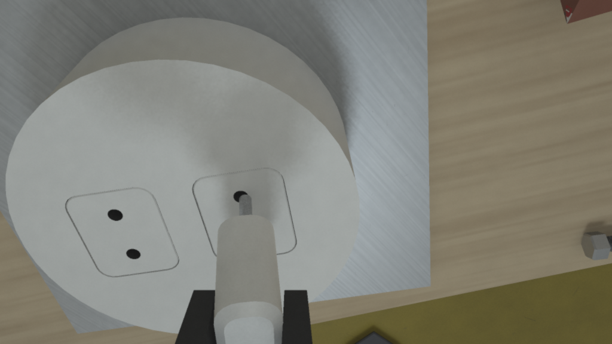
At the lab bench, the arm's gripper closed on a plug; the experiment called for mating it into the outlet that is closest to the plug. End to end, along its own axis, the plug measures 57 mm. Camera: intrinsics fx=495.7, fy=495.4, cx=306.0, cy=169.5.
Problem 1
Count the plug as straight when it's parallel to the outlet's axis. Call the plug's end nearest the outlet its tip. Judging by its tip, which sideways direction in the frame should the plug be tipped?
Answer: Right
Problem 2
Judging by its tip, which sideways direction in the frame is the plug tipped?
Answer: Left
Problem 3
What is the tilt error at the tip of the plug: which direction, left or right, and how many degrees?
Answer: Left, 4°
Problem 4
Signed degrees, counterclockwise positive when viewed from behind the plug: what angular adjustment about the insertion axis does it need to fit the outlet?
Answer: +8
